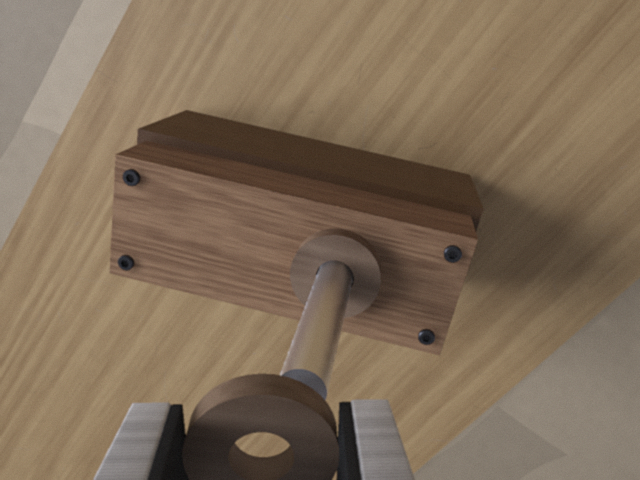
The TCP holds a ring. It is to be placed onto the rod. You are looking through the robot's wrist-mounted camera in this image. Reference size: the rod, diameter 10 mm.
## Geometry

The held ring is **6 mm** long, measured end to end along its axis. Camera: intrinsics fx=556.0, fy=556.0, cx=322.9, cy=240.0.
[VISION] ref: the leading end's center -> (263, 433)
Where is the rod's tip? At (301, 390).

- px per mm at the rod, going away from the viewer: 4.2
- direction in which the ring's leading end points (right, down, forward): [-0.04, -0.39, 0.92]
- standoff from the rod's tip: 12.8 mm
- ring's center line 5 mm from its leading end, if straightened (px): (256, 453)
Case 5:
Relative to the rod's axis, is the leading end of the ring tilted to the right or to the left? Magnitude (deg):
left, 11 deg
